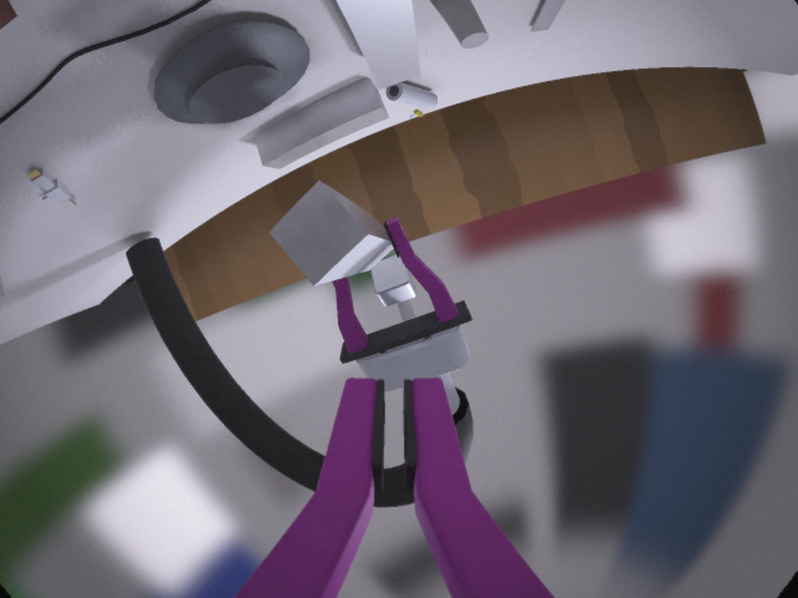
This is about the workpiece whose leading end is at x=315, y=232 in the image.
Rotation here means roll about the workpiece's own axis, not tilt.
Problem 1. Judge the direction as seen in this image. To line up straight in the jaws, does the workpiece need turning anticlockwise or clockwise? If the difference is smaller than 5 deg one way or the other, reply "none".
Clockwise
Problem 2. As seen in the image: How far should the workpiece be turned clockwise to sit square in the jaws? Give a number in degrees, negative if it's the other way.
+21
